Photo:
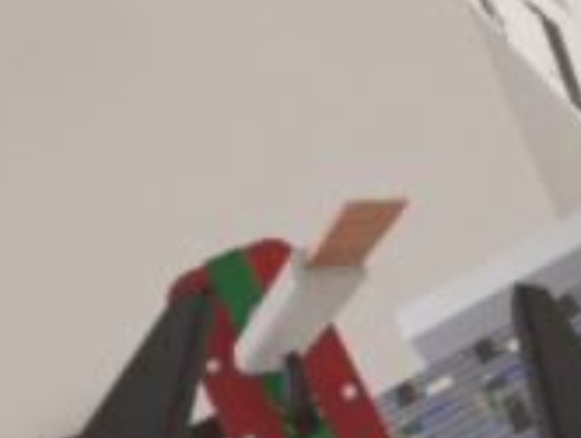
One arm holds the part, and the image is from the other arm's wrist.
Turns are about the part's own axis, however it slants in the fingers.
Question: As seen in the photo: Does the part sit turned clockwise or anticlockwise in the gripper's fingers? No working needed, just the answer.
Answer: Clockwise

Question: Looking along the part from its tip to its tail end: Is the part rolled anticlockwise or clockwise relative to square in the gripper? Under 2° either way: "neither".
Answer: Clockwise
